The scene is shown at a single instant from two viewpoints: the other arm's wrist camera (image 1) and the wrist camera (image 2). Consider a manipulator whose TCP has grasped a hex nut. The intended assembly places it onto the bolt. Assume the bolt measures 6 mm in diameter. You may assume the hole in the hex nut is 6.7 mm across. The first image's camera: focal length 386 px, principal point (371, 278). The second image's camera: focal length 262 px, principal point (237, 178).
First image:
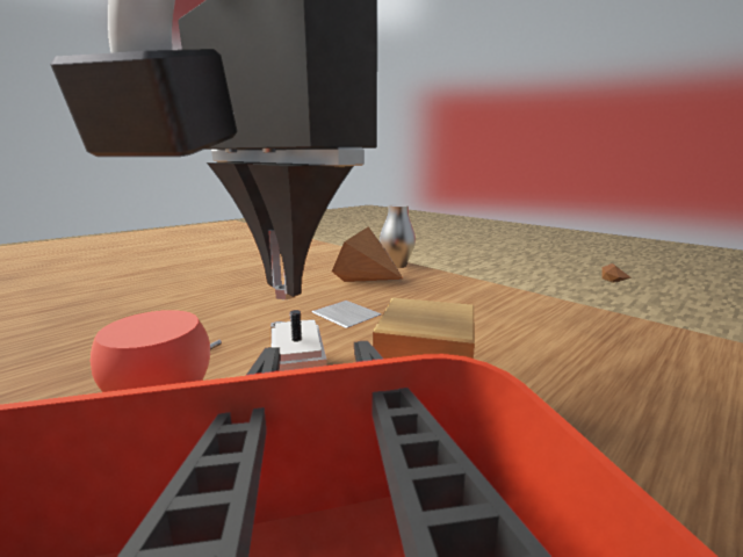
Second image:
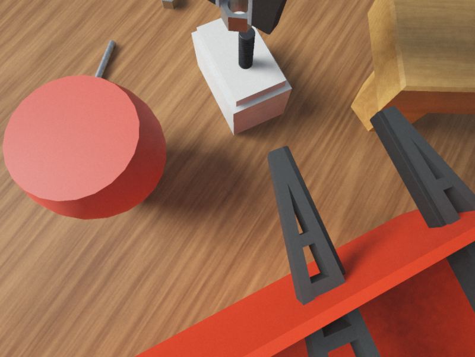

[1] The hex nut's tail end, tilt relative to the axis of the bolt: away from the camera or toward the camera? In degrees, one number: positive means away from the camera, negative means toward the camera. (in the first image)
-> 2
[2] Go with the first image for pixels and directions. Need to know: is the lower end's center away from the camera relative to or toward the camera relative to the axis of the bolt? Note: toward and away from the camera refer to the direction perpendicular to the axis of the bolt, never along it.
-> Toward
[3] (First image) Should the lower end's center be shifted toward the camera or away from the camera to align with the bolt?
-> Away
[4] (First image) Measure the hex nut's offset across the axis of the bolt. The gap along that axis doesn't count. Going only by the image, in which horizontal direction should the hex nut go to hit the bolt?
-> Rightward
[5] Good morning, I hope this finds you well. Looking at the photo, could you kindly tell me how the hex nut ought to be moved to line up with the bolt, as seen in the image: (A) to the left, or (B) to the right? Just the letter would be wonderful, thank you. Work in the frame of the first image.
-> B
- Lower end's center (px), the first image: (285, 296)
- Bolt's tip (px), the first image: (295, 311)
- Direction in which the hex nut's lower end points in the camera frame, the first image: [-0.02, 0.96, 0.26]
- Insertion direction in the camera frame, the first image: [-0.01, 0.95, 0.30]
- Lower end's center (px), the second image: (239, 20)
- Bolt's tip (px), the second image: (246, 32)
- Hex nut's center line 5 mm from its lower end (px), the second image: (239, 5)
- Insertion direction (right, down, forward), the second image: [0.00, 0.24, 0.97]
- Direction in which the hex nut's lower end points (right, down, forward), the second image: [-0.01, 0.28, 0.96]
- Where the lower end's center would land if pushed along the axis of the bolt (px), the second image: (238, 42)
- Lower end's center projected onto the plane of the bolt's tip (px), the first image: (286, 314)
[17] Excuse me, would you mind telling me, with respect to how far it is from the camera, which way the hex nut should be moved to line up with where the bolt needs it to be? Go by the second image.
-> Farther from the camera
